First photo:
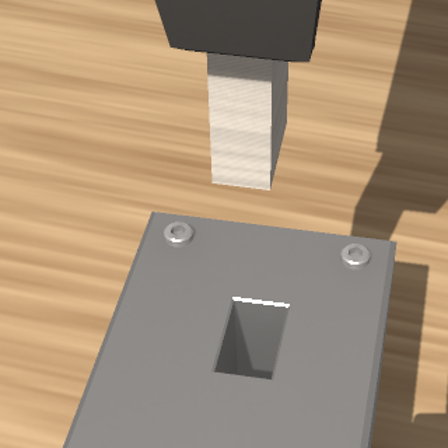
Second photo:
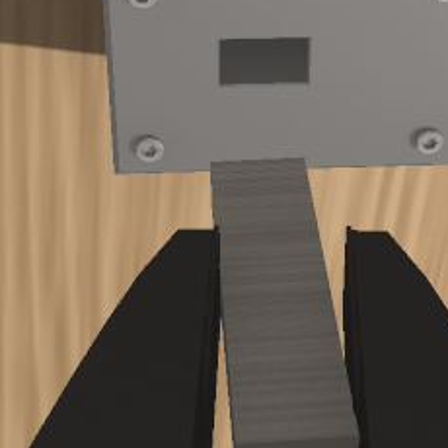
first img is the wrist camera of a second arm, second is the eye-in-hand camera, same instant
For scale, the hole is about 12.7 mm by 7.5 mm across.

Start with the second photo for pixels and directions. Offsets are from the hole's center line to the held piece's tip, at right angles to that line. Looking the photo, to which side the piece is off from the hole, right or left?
Left
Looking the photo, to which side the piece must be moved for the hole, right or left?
Right
